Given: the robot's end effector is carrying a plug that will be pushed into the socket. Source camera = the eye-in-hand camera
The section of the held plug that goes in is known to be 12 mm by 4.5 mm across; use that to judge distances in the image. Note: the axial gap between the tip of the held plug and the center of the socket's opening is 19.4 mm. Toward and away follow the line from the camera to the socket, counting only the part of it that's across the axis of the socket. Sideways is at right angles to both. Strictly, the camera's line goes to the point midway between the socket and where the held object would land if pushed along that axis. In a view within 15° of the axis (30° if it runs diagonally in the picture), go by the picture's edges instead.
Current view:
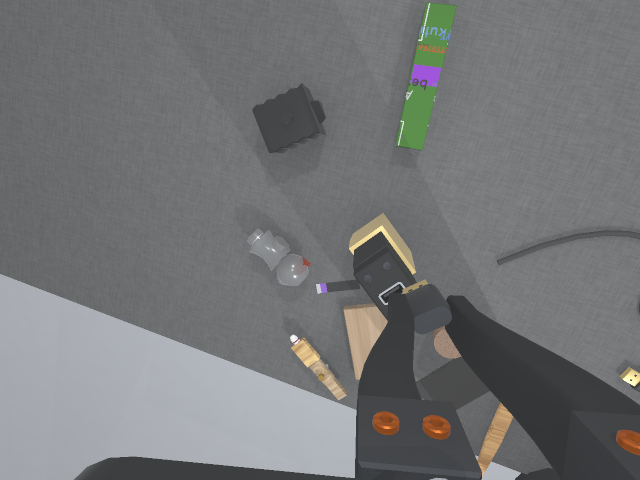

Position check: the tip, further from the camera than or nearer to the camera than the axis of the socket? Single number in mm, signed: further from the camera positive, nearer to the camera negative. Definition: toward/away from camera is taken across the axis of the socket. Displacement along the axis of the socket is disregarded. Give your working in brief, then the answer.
Tip at (415, 288), socket at (392, 293)
Gap along the axis ≈ 19.4 mm
Pushed straight in, it lands at (409, 277)
Its miss has a component of 9.5 px nearer to the camera
Scale that way ≈ 1.8 px/mm
Offset = 9.5 / 1.8 = 5.3 mm
So: -5.3

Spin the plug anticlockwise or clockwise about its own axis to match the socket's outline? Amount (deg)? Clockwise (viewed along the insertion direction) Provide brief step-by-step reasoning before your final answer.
Across its tip, its midline runs from (404, 293) to (427, 283)
Matched to the socket, that would run from (405, 295) to (426, 281)
So it's rolled about 9° clockwise
So: 9 deg anticlockwise

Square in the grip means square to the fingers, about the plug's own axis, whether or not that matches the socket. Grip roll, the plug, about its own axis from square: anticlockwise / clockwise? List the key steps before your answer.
Across its tip, its midline runs from (404, 293) to (427, 283)
Square in the fingers, that would run from (402, 287) to (428, 288)
So it's rolled about 28° anticlockwise
So: Anticlockwise

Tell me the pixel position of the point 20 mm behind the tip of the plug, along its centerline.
(423, 303)

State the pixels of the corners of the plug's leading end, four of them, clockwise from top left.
(401, 289), (425, 279), (429, 287), (406, 297)

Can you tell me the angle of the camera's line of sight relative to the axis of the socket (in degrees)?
19

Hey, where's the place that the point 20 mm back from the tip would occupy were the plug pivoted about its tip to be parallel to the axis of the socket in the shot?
(423, 302)

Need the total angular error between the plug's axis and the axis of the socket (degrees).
1
